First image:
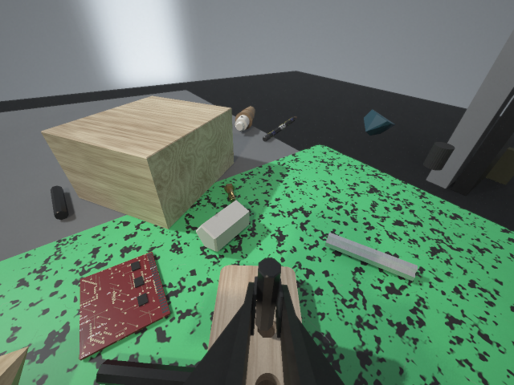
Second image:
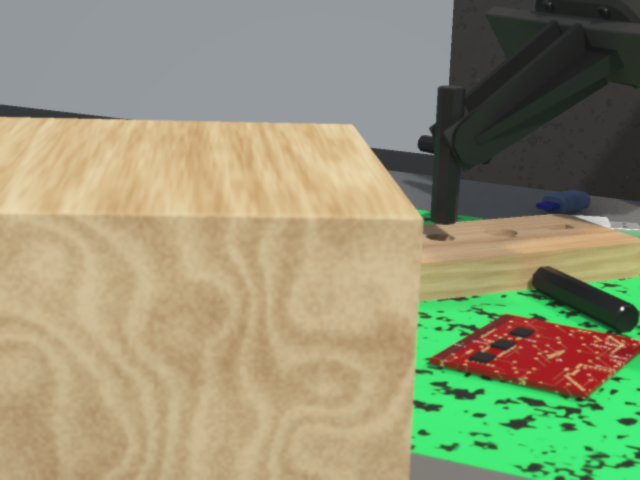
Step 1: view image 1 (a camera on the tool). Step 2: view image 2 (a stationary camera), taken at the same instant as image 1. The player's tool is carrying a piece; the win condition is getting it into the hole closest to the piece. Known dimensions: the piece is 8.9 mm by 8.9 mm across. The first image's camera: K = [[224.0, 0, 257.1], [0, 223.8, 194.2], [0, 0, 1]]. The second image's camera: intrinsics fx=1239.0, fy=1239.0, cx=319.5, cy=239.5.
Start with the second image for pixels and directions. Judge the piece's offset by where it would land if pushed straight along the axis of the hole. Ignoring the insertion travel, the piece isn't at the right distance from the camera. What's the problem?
It's too close to the camera.

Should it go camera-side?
No.

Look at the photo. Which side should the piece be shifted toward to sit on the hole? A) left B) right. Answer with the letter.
A

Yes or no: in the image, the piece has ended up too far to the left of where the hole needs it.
No

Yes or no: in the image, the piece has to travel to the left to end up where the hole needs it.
Yes
